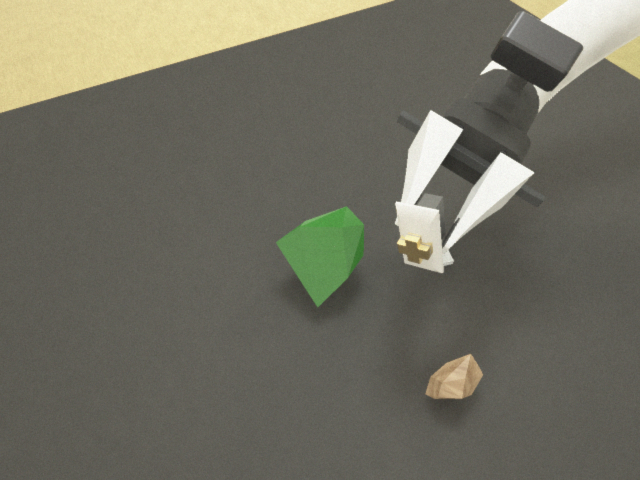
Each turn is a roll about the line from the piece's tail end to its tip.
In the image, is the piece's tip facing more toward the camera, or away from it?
Toward

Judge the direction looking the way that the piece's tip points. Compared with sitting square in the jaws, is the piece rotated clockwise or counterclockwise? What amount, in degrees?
Clockwise, 29.5 degrees

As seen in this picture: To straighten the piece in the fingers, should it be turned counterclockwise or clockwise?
Clockwise

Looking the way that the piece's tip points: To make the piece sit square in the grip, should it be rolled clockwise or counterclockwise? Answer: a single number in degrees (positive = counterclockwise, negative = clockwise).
29.5

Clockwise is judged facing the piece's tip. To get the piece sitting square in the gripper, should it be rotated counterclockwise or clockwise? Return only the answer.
Clockwise
